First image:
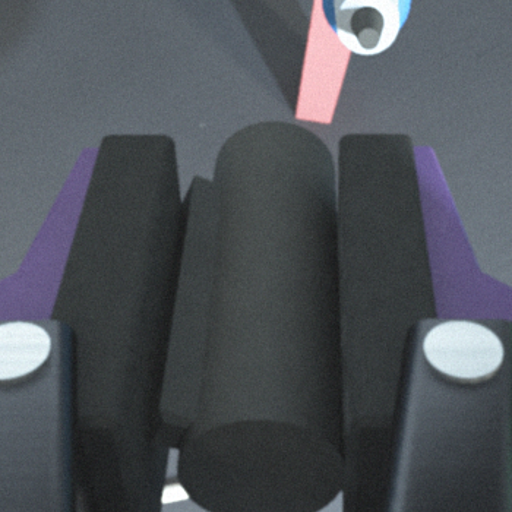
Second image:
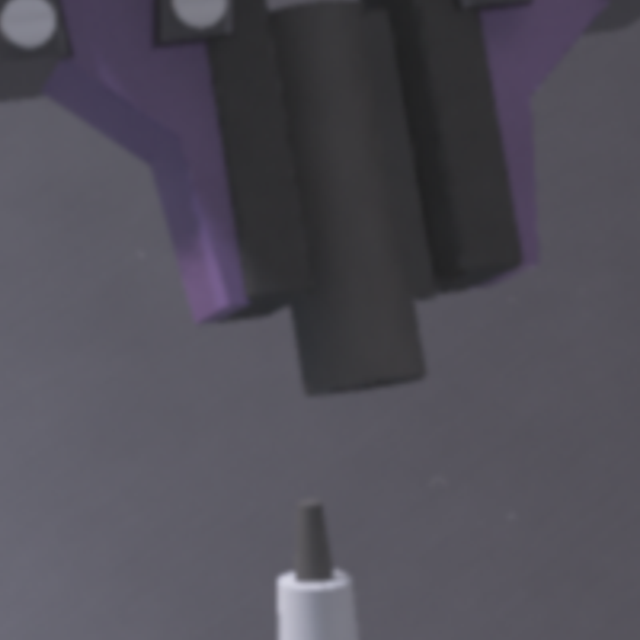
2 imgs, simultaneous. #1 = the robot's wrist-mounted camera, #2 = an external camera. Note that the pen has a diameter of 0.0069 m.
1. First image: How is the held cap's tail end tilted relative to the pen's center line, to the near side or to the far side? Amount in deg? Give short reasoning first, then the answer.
If it were straight, the held cap would be seen about 22° from end-on
It's seen about 35° from end-on
Its tail end leans 35 - 22 = 13° to the far side, so its leading end points to the near side
=> 13 degrees to the far side
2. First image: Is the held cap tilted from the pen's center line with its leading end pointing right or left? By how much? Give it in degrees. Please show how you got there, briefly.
Leading end at [275, 170]
30 mm back along its center line: [263, 425]
If it were straight, that would be at [244, 341]
The difference has a component of 21.8 px right
At about 15.07 px/mm, that's 21.8 / 15.07 = 1.4 mm
Its tail end leans asin(1.4 / 30) = 3° that way, so its leading end points left
=> 3 degrees left
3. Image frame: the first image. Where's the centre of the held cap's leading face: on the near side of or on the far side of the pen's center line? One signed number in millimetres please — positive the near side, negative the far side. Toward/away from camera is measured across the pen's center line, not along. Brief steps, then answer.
The first image: leading end at [275, 170], pen at [368, 39]
The second image: leading end at [365, 387], pen at [309, 502]
Let g be the gap along the axis, d the offset away from the first image's camera, and s the offset to the right in the first image
s ≈ -7.8 mm
In the first image it looks 10.9 mm out along the axis: 0.24 g + 0.96 d + 0.16 s = 10.9
In the second image it looks 9.9 mm out along the axis: 0.98 g + 0.21 d - 0.04 s = 9.9
Solving: g = 7.5 mm, d = 10.8 mm
=> -10.8
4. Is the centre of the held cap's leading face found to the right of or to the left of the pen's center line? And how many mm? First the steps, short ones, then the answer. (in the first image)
Leading end at [275, 170], pen at [368, 39]
Gap along the axis ≈ 7.5 mm
Pushed straight on, it lands at [280, 142]
Its miss has a component of 80.9 px left
Scale that way ≈ 10.43 px/mm
Offset = 80.9 / 10.43 = 7.8 mm
=> 7.8 mm left
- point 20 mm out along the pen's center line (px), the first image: [374, 105]
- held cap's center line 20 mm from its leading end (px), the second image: [329, 167]
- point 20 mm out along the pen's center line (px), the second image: [293, 267]
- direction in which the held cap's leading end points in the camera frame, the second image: [0.14, 0.98, -0.17]
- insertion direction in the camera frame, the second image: [0.08, 1.00, 0.06]
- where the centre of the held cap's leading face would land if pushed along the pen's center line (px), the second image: [371, 470]
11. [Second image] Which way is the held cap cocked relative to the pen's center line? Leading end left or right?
right
